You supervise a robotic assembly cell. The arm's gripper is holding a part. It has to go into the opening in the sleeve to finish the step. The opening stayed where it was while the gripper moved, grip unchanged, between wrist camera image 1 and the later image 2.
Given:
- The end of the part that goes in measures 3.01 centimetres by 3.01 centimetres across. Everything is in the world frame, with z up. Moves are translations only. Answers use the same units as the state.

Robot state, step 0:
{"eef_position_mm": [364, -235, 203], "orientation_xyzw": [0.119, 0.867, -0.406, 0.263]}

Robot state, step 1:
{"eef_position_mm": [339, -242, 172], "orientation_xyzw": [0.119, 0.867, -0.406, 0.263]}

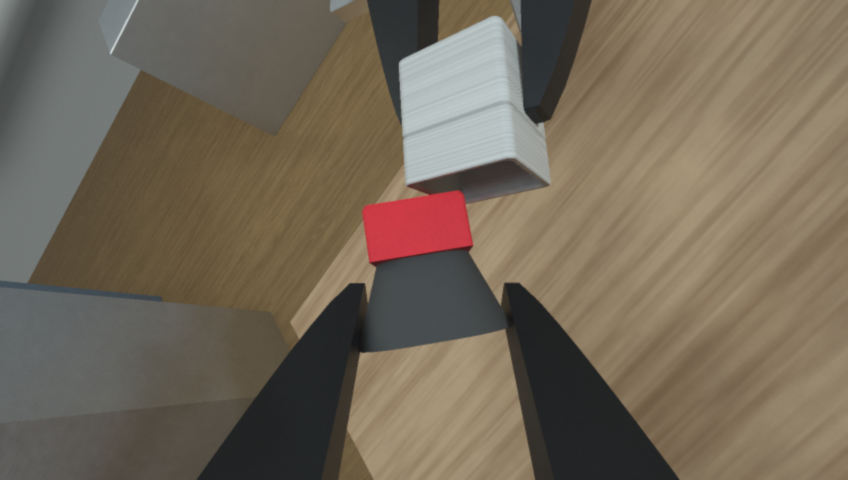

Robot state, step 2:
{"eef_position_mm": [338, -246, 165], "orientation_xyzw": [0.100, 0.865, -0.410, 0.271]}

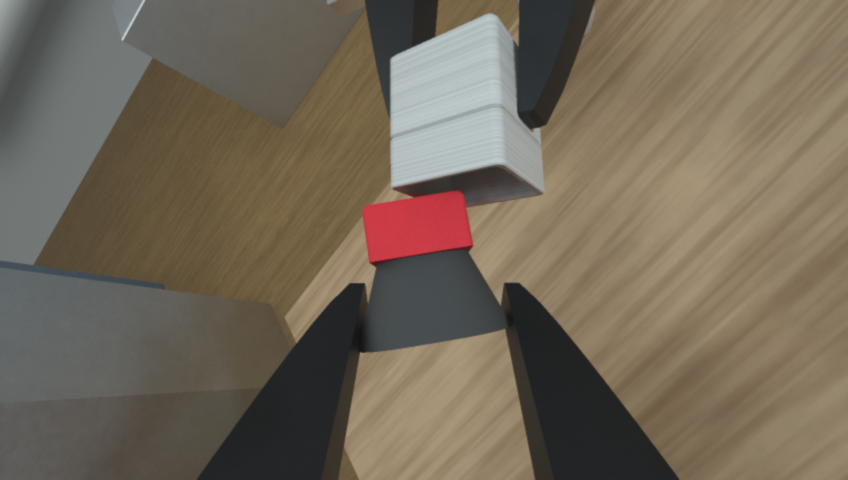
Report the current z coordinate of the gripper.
165
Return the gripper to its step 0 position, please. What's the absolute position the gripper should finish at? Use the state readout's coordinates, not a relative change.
[364, -235, 203]
